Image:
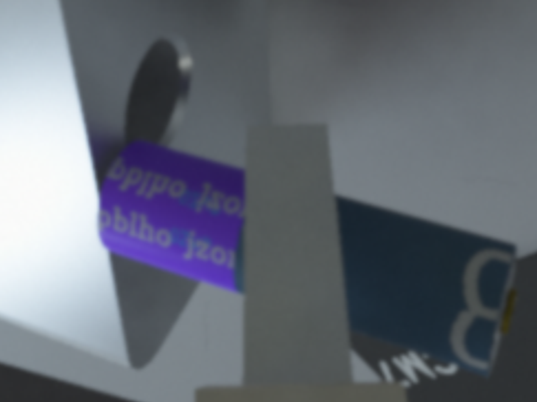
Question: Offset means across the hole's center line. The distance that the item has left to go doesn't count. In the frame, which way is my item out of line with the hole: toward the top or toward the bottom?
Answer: bottom

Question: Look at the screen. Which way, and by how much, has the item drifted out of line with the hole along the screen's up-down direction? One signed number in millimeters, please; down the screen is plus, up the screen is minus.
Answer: +19.1 mm

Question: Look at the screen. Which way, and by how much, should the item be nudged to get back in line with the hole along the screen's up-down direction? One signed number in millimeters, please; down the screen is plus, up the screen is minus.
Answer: -19.1 mm

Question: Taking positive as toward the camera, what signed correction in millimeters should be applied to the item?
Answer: -5.1 mm
